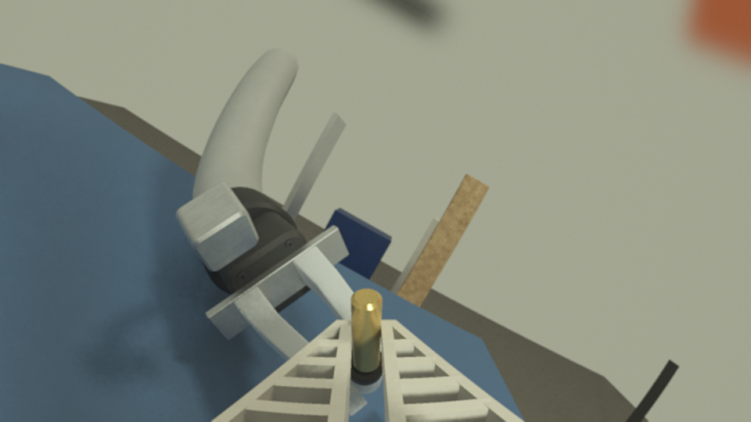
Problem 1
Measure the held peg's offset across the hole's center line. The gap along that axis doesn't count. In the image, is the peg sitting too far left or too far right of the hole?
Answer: Right
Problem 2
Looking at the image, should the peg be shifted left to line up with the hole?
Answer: Yes
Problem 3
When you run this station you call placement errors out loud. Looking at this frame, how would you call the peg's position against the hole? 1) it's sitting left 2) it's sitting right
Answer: 2
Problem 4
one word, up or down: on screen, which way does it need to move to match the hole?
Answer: up
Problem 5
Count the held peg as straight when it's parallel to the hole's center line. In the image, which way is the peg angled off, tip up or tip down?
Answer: Tip down
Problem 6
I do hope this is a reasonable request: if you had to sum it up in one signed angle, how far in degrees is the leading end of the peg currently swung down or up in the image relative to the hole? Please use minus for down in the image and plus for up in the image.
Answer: -25°
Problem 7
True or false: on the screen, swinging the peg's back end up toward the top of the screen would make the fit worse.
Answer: True
